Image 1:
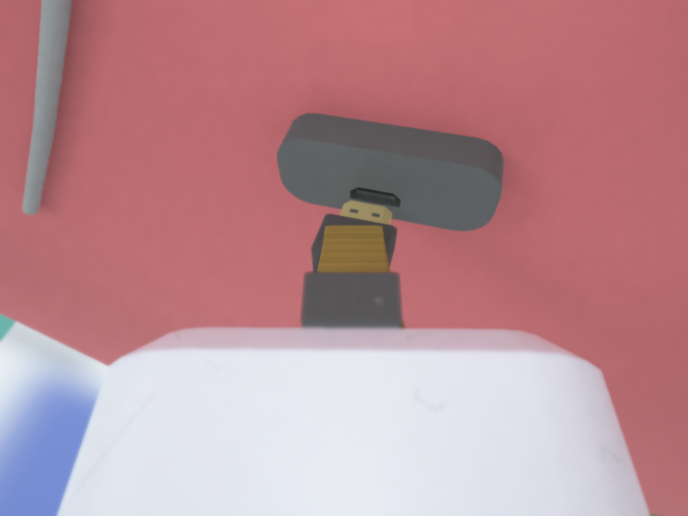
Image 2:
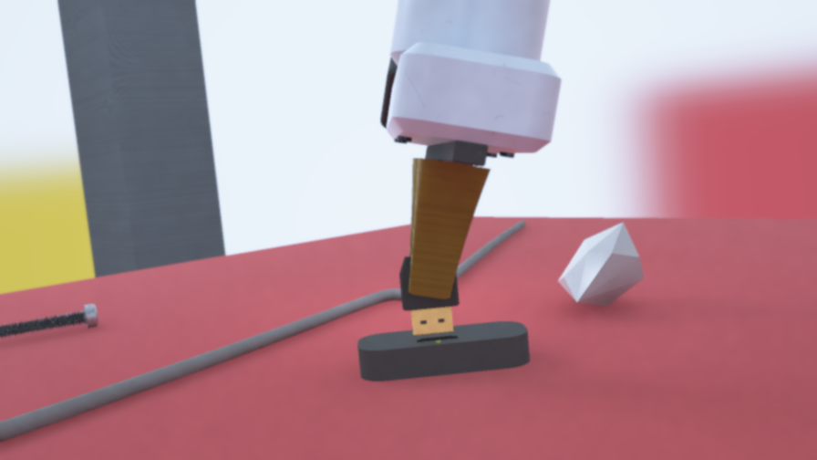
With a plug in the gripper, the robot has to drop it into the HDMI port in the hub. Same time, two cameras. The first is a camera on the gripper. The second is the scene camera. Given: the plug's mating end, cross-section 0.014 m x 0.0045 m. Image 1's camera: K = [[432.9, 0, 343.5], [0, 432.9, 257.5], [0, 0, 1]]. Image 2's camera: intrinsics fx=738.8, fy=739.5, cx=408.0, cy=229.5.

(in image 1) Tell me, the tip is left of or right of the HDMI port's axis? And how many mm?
left, 0.9 mm
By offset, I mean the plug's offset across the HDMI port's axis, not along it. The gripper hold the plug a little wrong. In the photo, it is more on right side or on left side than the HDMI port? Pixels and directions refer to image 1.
Left side
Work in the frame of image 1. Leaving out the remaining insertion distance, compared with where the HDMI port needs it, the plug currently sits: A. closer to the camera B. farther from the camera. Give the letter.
B
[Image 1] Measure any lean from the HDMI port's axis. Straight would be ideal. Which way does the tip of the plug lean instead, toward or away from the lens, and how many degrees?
Away from the lens, 6°
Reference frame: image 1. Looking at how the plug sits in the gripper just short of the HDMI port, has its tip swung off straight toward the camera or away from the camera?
Its tip has swung 6° away from the camera.
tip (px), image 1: x=367, y=208
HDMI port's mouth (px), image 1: x=375, y=196
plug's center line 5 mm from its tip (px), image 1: x=363, y=220
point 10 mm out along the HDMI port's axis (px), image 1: x=367, y=223
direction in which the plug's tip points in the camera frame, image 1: [0.26, -0.73, 0.63]
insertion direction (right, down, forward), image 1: [0.26, -0.79, 0.55]
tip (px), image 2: x=433, y=332
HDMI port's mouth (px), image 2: x=437, y=338
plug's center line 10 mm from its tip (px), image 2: x=430, y=304
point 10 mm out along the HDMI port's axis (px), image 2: x=434, y=311
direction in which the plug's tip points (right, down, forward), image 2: [0.09, 1.00, 0.00]
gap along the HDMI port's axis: 2.8 mm
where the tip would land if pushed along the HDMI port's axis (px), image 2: x=433, y=340
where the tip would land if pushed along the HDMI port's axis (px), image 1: x=370, y=201
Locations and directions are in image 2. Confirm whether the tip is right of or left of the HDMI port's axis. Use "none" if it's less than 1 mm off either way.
left
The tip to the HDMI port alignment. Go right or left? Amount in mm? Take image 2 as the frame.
right, 1.2 mm
